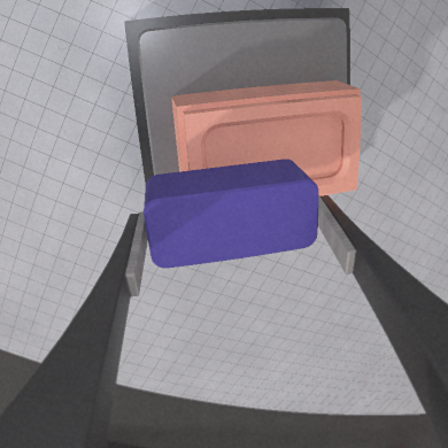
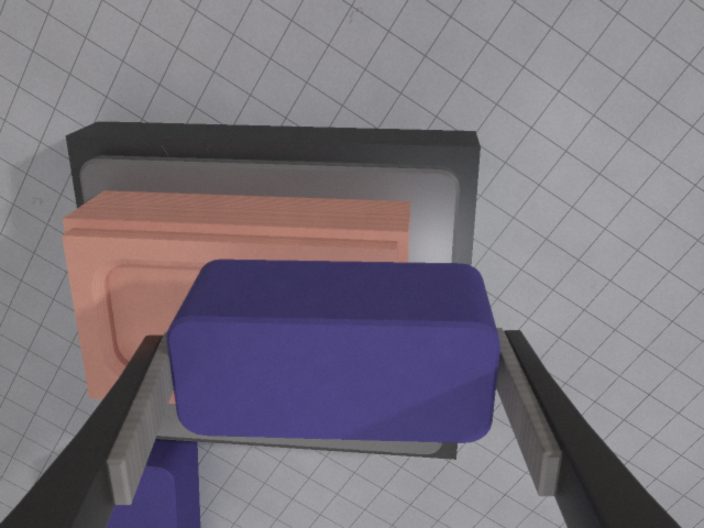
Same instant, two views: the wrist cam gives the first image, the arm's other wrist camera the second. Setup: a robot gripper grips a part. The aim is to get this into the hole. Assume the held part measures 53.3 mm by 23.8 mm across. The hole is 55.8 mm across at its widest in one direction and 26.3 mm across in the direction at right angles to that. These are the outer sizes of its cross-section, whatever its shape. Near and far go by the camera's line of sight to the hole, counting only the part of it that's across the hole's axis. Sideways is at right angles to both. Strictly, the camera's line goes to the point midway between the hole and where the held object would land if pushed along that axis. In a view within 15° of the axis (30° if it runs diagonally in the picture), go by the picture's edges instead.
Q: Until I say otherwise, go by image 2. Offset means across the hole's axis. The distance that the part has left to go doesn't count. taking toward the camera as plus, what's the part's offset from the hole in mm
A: +17.7 mm

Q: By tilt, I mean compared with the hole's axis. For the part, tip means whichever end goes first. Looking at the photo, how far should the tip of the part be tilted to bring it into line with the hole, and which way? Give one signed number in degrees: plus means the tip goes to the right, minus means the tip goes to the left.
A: 4°

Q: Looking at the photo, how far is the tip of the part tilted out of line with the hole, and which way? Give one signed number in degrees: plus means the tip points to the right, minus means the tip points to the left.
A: -4°

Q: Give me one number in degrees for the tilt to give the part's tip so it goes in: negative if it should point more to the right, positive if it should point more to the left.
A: -4°

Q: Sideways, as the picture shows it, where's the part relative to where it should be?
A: Too far right

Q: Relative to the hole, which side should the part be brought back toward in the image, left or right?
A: Left
